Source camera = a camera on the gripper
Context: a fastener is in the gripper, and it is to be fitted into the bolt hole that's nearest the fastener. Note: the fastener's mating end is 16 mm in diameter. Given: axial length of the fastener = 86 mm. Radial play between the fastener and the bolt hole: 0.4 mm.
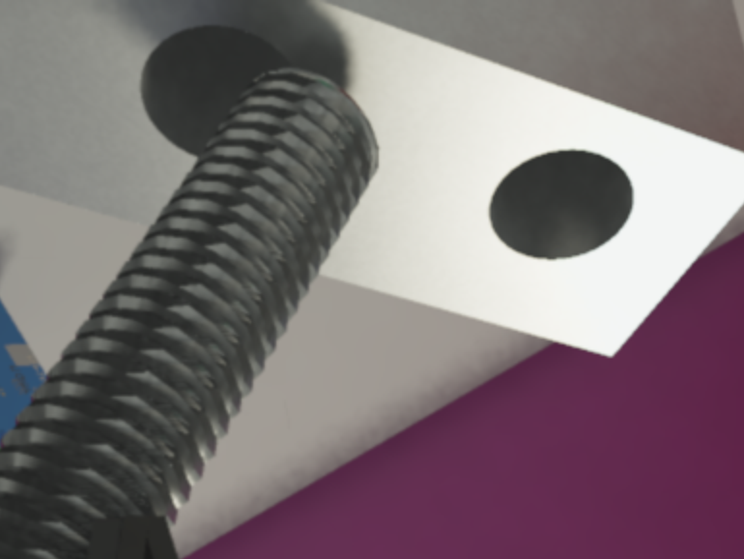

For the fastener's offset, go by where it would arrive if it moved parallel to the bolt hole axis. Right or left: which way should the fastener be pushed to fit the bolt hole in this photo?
It should be pushed to the left.

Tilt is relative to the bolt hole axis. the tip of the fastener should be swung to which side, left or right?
left

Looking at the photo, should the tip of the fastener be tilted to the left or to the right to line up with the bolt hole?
To the left.

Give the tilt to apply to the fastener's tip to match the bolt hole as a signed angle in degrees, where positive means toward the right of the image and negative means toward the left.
-21.7°
